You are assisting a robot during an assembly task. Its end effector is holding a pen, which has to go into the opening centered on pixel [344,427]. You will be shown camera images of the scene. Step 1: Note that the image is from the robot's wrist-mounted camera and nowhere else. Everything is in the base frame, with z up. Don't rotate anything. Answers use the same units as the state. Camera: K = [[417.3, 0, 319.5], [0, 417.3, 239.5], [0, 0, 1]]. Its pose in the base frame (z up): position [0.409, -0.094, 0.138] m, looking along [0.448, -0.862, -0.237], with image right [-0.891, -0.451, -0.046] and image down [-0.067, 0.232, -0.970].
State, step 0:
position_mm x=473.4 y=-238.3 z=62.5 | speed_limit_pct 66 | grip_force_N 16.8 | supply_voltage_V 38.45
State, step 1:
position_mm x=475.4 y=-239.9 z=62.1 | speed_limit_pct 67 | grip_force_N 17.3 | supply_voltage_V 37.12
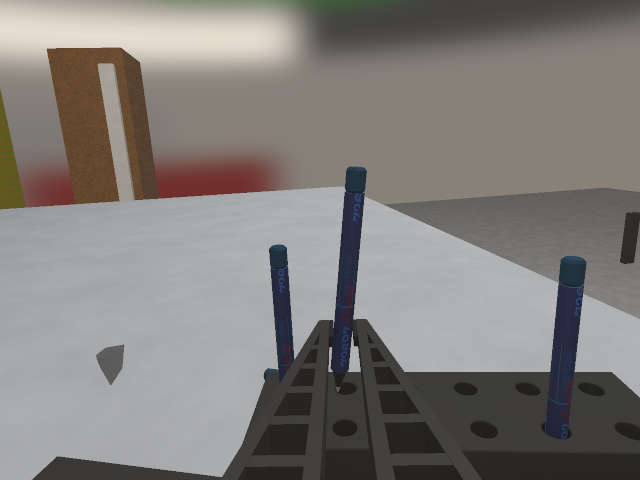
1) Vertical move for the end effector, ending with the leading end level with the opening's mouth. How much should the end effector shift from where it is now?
x=0.0 y=0.0 z=-7.0
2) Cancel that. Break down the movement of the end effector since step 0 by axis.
x=2.0 y=-1.6 z=-0.4
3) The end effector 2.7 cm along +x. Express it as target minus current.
x=27.0 y=0.0 z=0.0
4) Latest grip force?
17.3 N
